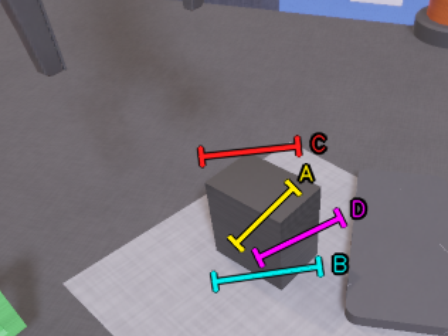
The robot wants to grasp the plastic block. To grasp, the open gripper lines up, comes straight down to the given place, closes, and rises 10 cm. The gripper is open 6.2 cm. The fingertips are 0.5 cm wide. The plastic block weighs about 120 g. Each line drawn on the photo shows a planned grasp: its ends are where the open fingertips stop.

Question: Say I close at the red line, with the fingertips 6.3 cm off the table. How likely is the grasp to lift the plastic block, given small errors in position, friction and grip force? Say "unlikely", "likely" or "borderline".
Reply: unlikely
